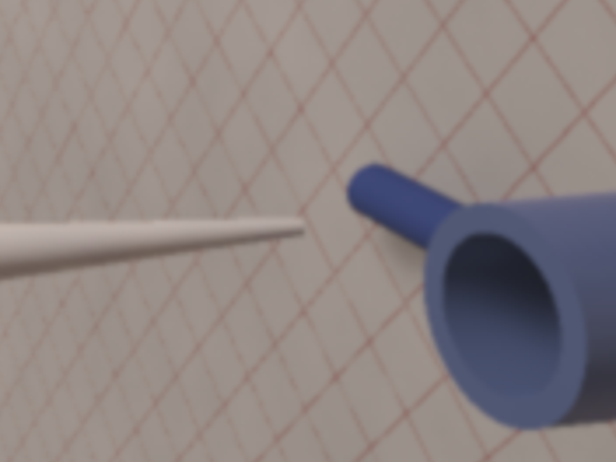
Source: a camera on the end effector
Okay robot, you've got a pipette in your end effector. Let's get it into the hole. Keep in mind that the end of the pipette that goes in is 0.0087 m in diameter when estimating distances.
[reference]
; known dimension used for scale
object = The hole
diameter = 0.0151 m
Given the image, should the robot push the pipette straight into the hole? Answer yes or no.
No. Tilt the pipette's back end 7° towards the camera, pivoting on its tip. Shift the pipette 9.8 mm down in the image and 11.7 mm towards the camera. Then push it straight in.
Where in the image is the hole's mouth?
(498, 314)
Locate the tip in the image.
(300, 227)
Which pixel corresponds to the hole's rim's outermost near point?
(558, 312)
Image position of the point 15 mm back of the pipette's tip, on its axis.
(150, 239)
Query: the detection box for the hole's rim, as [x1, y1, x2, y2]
[442, 232, 561, 399]
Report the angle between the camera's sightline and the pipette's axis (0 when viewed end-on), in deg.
66
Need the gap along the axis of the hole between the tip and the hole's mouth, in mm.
10.3
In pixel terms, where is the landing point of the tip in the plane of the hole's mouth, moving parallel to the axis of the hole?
(396, 218)
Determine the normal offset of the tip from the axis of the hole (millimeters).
15.3
